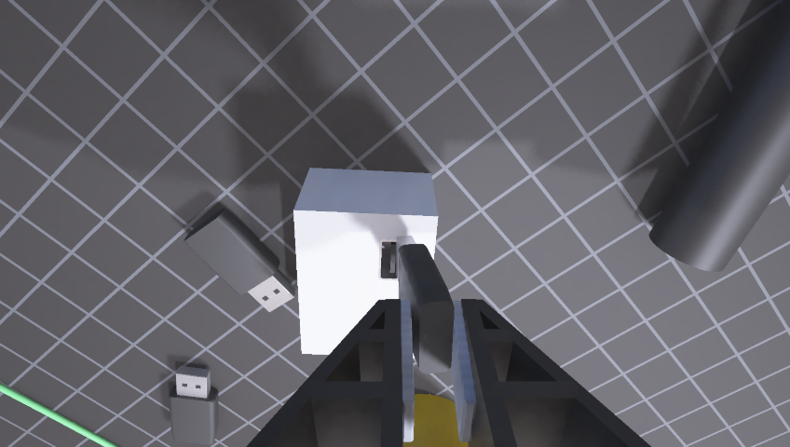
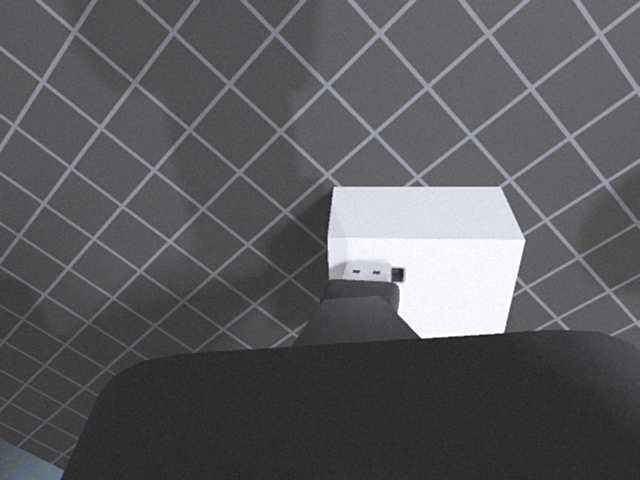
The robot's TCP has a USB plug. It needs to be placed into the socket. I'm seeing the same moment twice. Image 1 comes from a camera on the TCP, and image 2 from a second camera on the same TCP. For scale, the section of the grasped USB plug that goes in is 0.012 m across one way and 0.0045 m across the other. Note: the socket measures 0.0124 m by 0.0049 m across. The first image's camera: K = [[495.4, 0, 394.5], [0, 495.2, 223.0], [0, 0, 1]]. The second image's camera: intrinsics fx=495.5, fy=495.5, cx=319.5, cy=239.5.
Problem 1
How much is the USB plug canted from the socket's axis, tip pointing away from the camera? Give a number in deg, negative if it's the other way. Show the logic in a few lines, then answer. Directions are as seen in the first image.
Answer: Tip at (404, 255)
30 mm back along its center line: (427, 314)
If it were straight, that would be at (406, 329)
The difference has a component of 13.2 px nearer to the camera
At about 3.52 px/mm, that's 13.2 / 3.52 = 3.8 mm
Its back end leans asin(3.8 / 30) = 7° that way, so its tip points further from the camera
Answer: 7

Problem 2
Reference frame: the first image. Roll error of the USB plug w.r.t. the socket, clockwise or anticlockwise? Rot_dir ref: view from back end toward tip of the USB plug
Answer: Anticlockwise

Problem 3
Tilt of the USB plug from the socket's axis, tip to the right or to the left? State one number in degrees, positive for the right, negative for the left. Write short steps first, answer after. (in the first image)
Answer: Tip at (404, 255)
30 mm back along its center line: (427, 314)
If it were straight, that would be at (406, 329)
The difference has a component of 20.5 px to the right
At about 4.54 px/mm, that's 20.5 / 4.54 = 4.5 mm
Its back end leans asin(4.5 / 30) = 9° that way, so its tip points to the left
Answer: -9

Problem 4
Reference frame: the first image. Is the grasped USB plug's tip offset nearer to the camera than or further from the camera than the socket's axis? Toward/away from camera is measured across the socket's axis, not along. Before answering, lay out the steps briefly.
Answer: The first image: tip at (404, 255), socket at (389, 260)
The second image: tip at (369, 269), socket at (381, 274)
Let g be the gap along the axis, d the offset away from the first image's camera, and s the offset to the right in the first image
s ≈ 4.0 mm
In the first image it looks -1.4 mm out along the axis: 0.55 g + 0.83 d - 0.02 s = -1.4
In the second image it looks -3.2 mm across the axis (right is positive): 1.0 d = -3.2
Solving: g = 2.4 mm, d = -3.2 mm
Answer: Nearer

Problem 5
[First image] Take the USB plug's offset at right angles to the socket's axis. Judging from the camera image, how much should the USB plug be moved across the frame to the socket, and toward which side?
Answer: 4.0 mm toward the left
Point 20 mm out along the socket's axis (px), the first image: (389, 305)
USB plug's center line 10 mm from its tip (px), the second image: (364, 287)
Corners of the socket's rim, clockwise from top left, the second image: (359, 267), (404, 268), (403, 281), (359, 281)
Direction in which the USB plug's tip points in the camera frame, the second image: [0.22, -0.43, 0.87]
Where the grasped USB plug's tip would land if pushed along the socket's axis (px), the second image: (369, 263)
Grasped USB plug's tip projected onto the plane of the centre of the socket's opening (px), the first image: (404, 250)

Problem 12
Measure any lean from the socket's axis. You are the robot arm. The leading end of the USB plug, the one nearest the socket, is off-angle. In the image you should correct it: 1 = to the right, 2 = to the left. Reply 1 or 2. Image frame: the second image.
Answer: 2

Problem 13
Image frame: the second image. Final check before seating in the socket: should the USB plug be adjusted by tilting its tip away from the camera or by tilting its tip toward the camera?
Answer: It should be adjusted by tilting its tip 9° toward the camera.

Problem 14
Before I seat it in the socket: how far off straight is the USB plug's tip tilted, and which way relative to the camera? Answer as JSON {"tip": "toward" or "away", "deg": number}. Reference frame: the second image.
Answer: {"tip": "away", "deg": 9}
